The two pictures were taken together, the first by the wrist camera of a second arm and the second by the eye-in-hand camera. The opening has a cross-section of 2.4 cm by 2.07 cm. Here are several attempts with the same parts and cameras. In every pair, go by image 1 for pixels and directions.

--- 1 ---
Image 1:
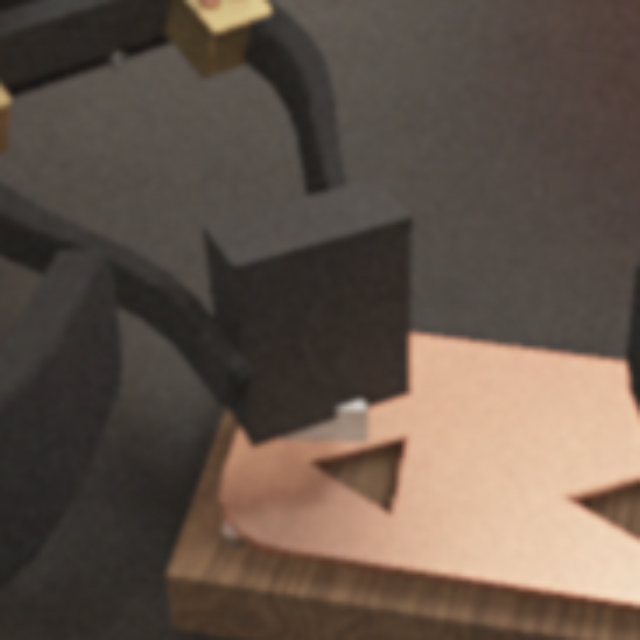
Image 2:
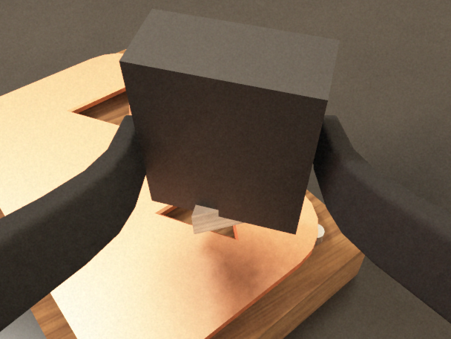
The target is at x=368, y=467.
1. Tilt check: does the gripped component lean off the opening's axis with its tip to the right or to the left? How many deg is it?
3° right

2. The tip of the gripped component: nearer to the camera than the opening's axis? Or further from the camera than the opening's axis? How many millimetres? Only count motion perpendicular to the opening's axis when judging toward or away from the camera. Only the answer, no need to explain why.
1.6 mm further

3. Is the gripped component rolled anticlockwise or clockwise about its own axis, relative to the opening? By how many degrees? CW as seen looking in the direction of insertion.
36° anticlockwise

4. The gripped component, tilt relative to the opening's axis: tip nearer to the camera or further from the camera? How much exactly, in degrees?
3° nearer
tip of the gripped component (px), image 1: x=318, y=421

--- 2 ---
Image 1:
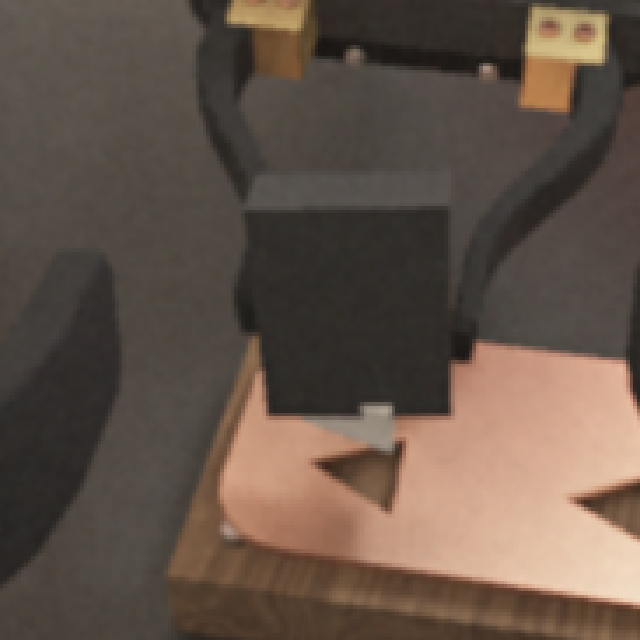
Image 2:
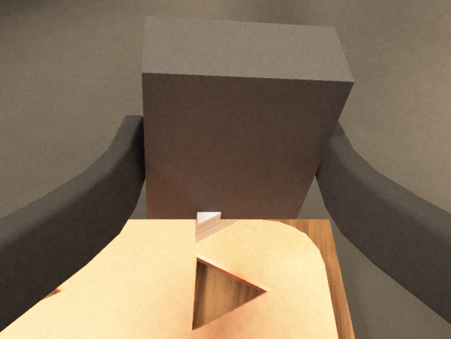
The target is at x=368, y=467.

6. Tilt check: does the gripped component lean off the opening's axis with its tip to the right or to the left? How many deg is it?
6° right

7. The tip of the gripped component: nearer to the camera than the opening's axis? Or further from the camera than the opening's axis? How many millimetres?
9.6 mm nearer

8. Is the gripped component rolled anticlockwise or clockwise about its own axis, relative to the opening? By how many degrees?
5° anticlockwise

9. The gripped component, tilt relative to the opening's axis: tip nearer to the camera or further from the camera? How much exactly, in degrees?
10° nearer
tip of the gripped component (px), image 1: x=364, y=422

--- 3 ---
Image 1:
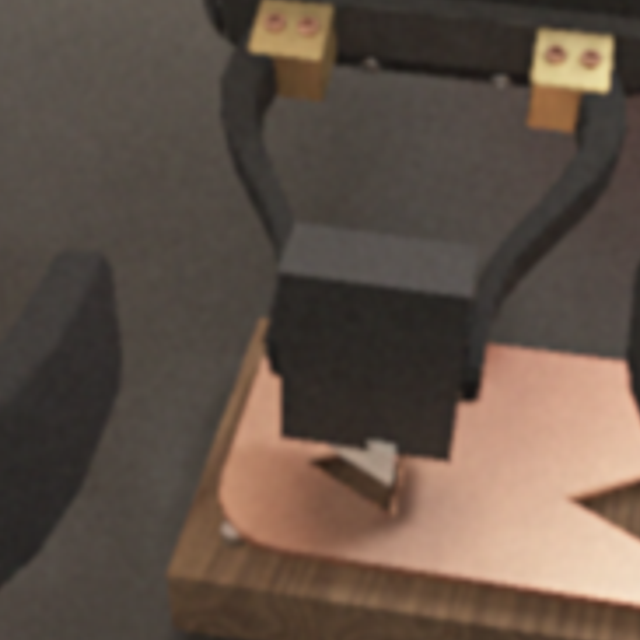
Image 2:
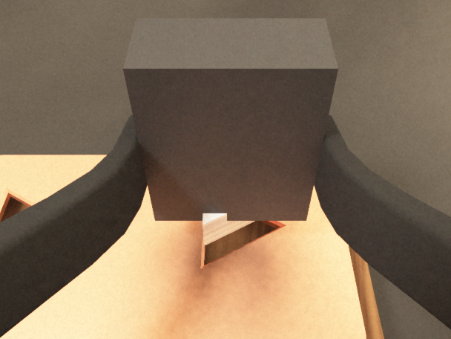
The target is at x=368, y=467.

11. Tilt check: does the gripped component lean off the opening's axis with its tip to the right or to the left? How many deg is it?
0°

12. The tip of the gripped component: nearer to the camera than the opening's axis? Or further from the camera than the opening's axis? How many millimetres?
0.0 mm

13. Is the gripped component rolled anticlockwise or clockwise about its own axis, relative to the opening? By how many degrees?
0°

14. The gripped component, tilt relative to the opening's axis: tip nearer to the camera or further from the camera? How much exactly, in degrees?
0°
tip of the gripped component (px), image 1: x=369, y=445

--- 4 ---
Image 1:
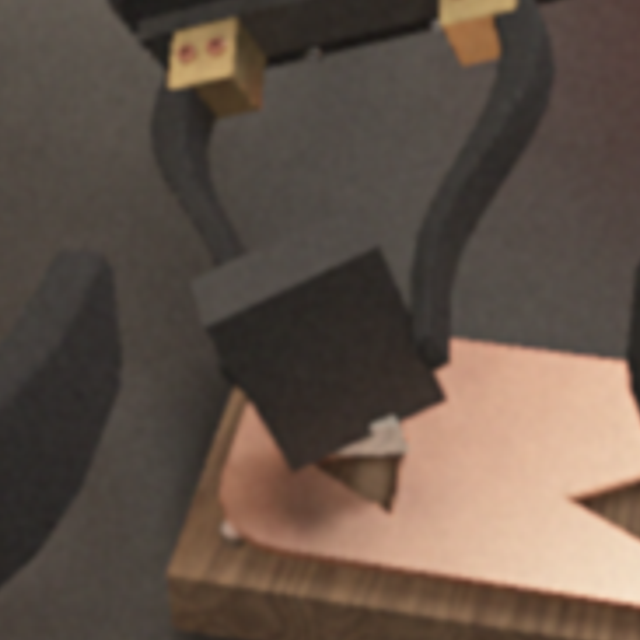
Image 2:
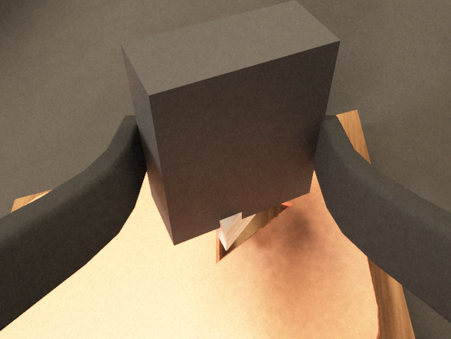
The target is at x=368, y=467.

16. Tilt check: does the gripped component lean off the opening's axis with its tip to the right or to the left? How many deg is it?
22° right

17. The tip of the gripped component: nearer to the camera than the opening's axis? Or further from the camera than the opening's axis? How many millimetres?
2.9 mm further

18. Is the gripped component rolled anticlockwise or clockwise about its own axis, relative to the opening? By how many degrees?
25° anticlockwise

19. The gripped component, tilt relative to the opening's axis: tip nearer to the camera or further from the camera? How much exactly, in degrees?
3° further
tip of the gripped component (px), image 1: x=371, y=432

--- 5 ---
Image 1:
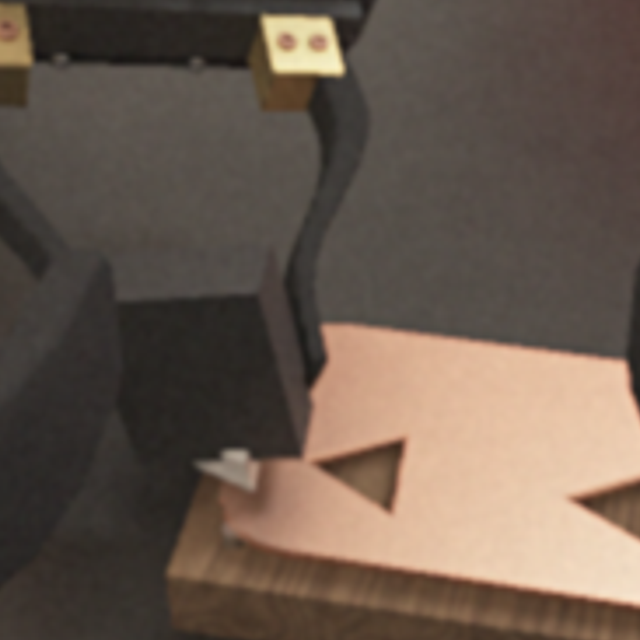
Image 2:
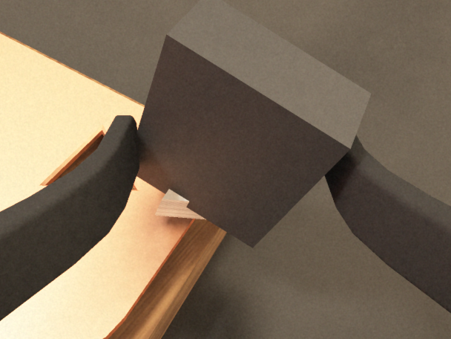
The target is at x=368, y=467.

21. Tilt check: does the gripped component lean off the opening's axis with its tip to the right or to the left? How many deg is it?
11° right

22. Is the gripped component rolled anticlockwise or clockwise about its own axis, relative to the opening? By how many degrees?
3° anticlockwise

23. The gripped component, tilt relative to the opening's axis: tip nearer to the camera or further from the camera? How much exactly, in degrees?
1° nearer
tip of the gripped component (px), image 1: x=234, y=456
